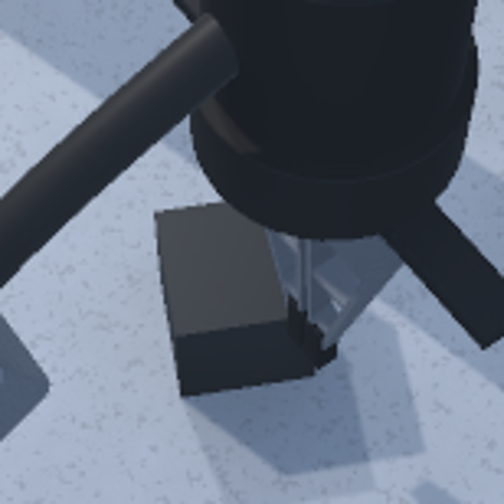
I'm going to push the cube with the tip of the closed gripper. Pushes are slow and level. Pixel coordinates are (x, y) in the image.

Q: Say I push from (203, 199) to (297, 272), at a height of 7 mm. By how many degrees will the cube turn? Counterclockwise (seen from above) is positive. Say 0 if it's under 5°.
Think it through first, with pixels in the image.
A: In the image, it goes mostly right.
The center of mass is at (236, 295). Projected to the push's height, it's at (236, 317).
The push's line passes above the center of mass.
Pushing right, above the center of mass, turns it clockwise.
Answer: -36
